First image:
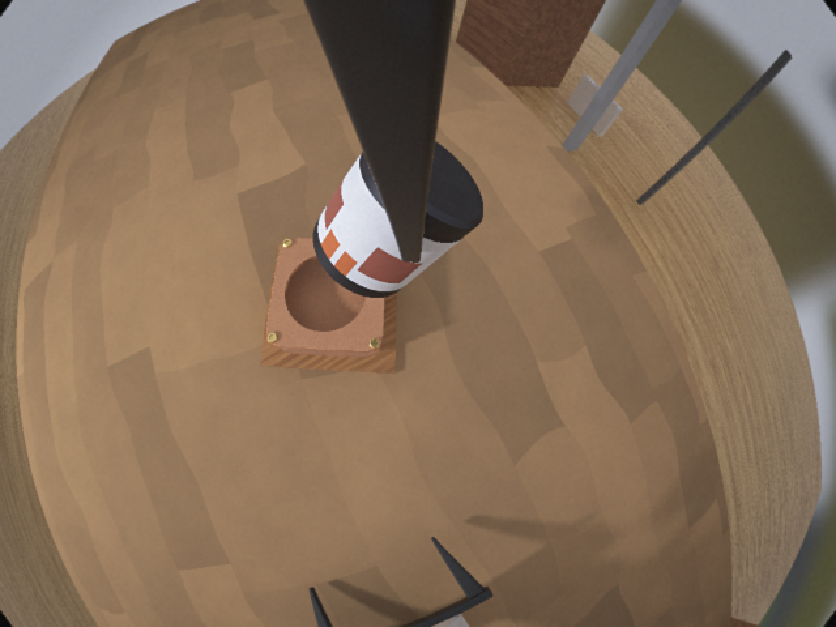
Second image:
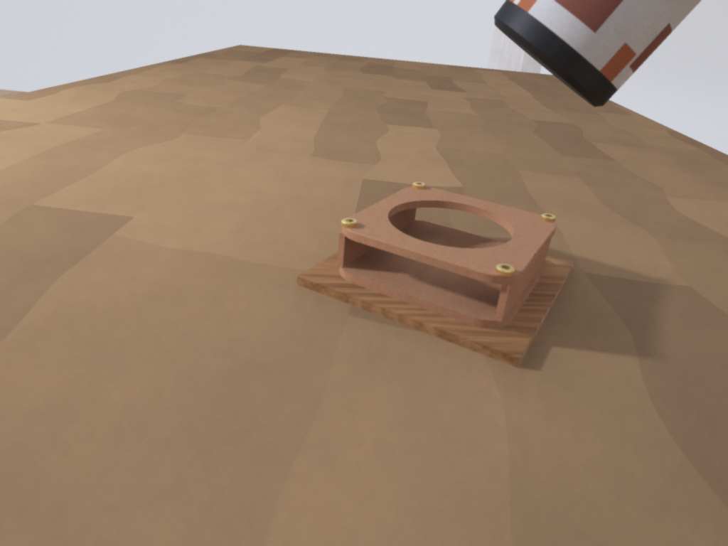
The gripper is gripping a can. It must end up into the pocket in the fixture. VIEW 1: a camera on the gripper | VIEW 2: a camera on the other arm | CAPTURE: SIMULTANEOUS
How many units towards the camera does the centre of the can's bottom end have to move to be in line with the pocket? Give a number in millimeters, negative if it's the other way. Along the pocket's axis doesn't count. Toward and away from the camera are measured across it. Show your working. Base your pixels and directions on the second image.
The second image: bottom at [544, 65], pocket at [450, 221]
The first image: bottom at [361, 251], pocket at [324, 291]
Let g be the gap along the axis, d the offset away from the second image's camera, and s the offset to the right in the second image
s ≈ 24.9 mm
In the second image it looks 61.1 mm out along the axis: 0.94 g + 0.35 d - 0.02 s = 61.1
In the first image it looks 11.6 mm out along the axis: 0.39 g + 0.91 d - 0.14 s = 11.6
Solving: g = 70.6 mm, d = -13.7 mm
=> -13.7
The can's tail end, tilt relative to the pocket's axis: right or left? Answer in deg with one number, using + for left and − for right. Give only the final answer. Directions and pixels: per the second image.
-30
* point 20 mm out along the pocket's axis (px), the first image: [320, 279]
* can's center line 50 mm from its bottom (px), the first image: [426, 180]
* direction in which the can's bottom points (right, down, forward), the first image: [-0.59, 0.41, 0.69]
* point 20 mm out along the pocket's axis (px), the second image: [457, 179]
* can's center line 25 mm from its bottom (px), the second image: [596, 3]
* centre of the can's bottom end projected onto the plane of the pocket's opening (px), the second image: [504, 242]
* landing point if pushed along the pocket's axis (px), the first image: [364, 302]
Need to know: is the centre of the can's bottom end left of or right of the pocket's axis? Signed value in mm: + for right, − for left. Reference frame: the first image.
24.7
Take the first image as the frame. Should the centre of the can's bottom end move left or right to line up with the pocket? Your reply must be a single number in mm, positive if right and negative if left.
-24.7
